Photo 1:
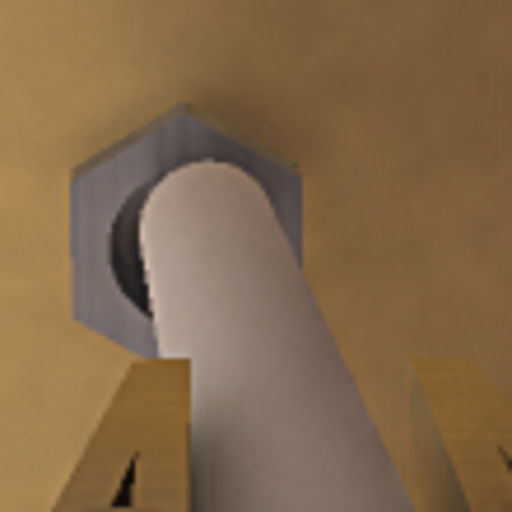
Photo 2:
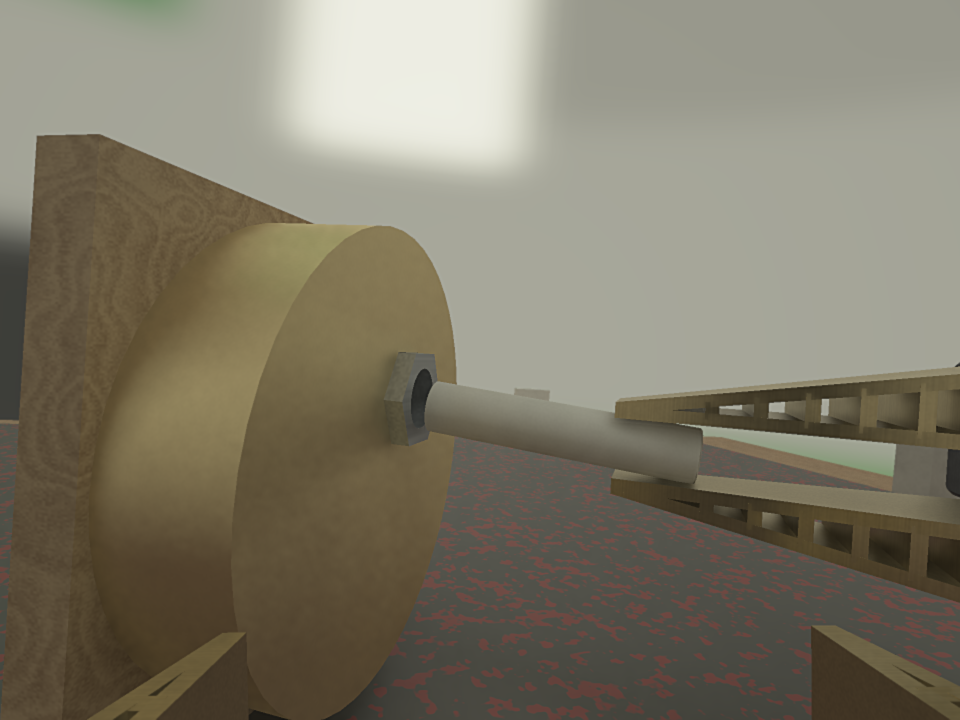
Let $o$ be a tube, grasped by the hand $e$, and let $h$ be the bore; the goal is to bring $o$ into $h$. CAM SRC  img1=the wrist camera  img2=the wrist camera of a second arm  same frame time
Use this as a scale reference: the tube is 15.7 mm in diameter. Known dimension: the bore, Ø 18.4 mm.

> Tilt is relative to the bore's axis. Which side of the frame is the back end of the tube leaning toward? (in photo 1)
Right

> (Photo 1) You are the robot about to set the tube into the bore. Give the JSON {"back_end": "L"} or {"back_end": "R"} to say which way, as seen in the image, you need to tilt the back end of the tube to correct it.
{"back_end": "L"}

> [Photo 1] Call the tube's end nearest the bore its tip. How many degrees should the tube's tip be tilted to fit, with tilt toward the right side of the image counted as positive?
4°

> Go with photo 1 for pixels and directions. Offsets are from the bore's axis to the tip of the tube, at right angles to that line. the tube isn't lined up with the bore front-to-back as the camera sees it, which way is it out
forward, toward the camera

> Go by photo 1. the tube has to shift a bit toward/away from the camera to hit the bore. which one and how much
away, 3.0 mm

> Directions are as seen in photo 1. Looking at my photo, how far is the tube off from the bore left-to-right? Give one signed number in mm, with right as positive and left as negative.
+2.6 mm
